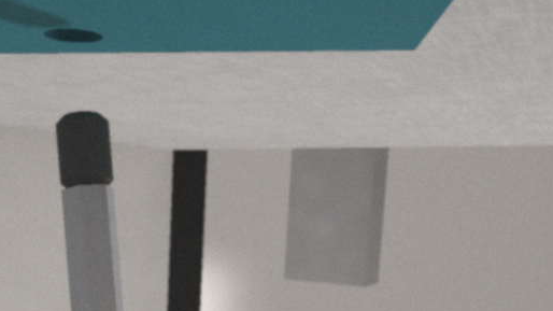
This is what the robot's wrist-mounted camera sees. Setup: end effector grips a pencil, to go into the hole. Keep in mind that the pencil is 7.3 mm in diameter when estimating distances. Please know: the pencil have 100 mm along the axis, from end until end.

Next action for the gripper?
Swing the pencil's tail end 6 deg to the left and 9 deg further from the camera, pivoting on its leading end. Shift the pencil 1 mm to the left and 4 mm further from the camera. Then slide it straight in.
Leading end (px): [81, 116]
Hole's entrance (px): [73, 35]
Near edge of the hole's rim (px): [73, 28]
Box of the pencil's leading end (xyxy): [62, 110, 100, 121]
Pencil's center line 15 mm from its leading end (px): [90, 225]
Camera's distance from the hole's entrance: 10.3 cm
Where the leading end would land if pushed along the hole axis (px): [83, 30]
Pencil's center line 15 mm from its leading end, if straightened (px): [79, 226]
